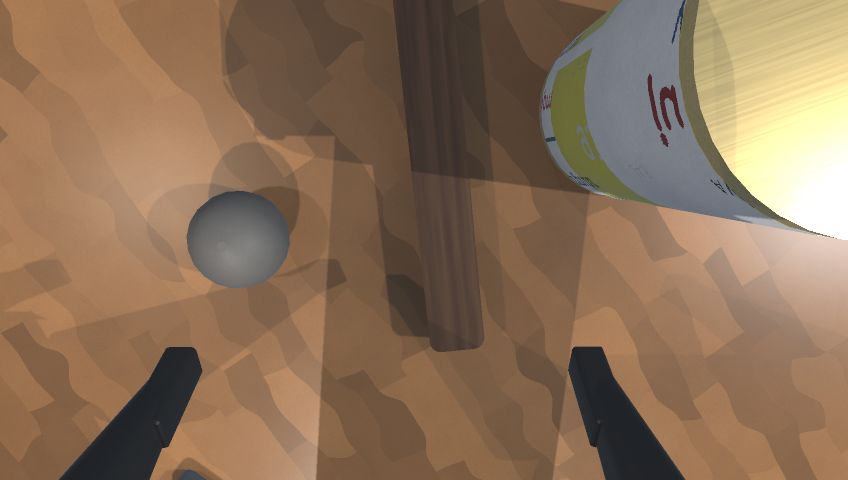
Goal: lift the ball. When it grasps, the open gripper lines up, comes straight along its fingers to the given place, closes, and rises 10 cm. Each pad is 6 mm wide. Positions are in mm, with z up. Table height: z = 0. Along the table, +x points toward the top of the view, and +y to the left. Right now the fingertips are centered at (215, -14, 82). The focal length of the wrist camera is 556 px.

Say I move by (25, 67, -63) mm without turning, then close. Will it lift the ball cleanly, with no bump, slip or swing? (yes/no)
yes

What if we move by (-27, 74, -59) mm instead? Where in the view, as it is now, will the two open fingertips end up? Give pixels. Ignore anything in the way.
(65, 375) and (320, 374)

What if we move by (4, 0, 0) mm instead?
(199, 342) and (570, 342)

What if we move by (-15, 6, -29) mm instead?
(219, 371) and (521, 371)
